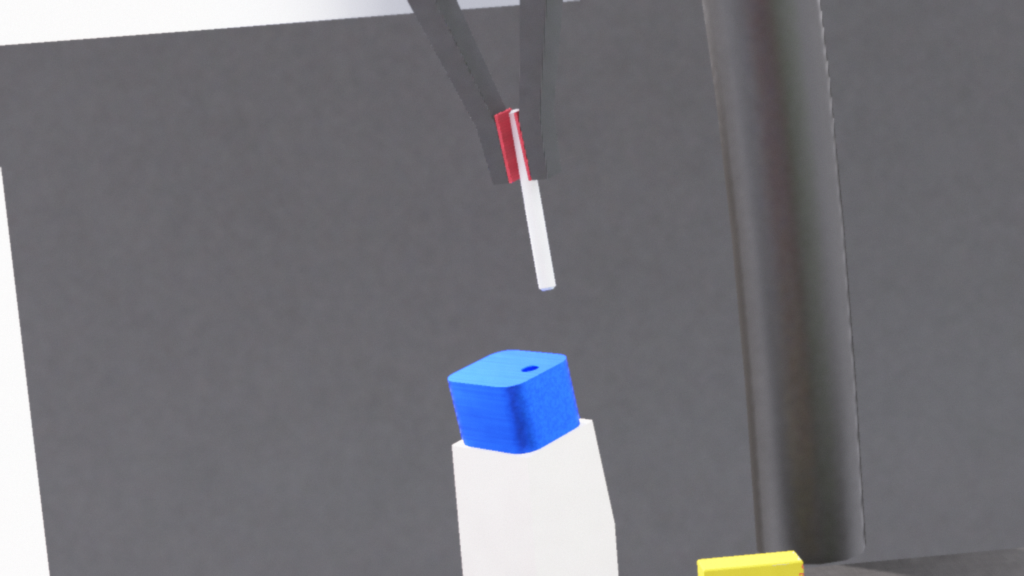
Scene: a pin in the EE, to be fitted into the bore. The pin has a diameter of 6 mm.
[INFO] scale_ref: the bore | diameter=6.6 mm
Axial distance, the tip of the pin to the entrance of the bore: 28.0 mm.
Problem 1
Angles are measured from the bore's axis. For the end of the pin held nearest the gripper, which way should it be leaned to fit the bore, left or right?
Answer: left
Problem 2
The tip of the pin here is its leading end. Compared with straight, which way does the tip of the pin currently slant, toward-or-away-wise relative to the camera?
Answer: Toward the camera
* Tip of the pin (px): (547, 289)
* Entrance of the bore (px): (530, 368)
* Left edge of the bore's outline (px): (521, 370)
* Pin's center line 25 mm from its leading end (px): (536, 223)
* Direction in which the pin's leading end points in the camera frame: [0.17, 0.98, 0.05]
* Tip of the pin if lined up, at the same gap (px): (514, 298)
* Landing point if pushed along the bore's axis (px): (563, 359)
